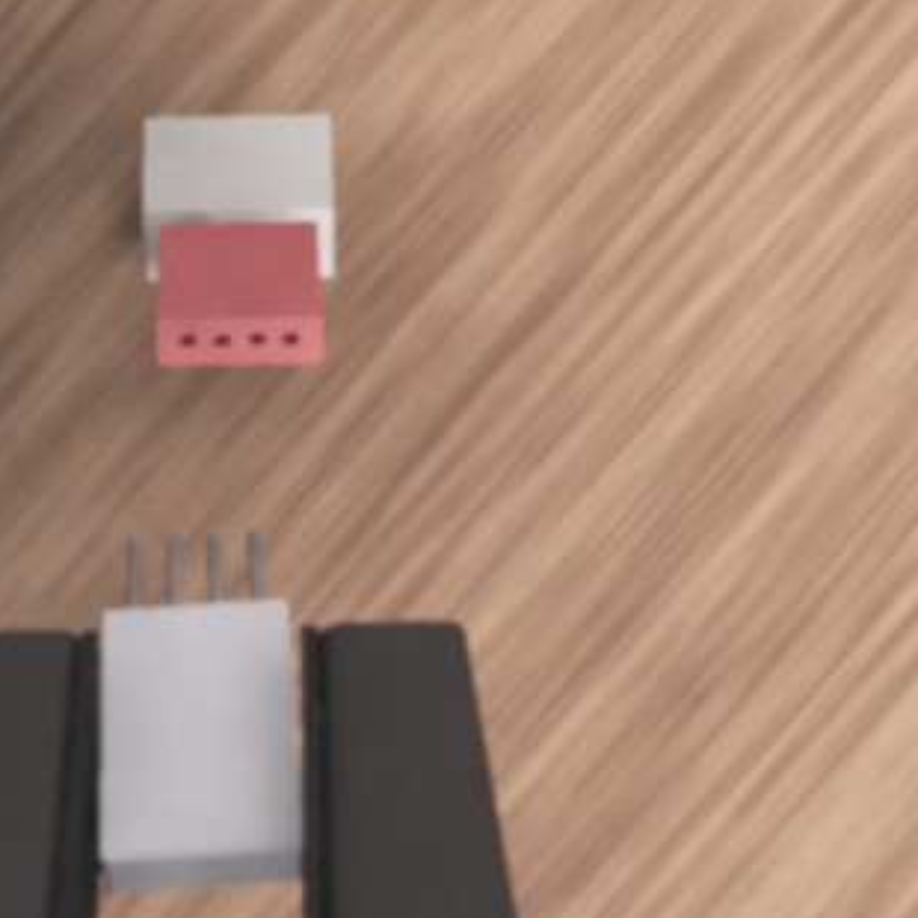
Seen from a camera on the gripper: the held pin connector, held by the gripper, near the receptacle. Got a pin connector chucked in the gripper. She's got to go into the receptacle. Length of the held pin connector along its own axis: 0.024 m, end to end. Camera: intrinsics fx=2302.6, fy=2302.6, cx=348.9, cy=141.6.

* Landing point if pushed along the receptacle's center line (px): [200, 273]
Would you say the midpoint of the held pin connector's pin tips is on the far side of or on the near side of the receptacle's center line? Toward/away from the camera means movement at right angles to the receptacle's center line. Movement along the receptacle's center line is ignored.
Near side
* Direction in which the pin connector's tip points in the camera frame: [-0.07, -0.62, 0.78]
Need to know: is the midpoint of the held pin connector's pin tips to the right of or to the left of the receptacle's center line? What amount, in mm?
2.9 mm left
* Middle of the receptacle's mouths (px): [239, 341]
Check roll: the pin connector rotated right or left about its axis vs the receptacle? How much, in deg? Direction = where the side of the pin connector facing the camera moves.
1° left
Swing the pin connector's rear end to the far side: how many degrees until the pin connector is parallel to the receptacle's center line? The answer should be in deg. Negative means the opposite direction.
0
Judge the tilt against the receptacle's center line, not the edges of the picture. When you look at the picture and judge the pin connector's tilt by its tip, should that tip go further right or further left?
The tip should go further right.
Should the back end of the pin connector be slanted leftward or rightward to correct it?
It should be slanted leftward.
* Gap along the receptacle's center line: 25.4 mm
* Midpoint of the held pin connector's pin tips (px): [194, 538]
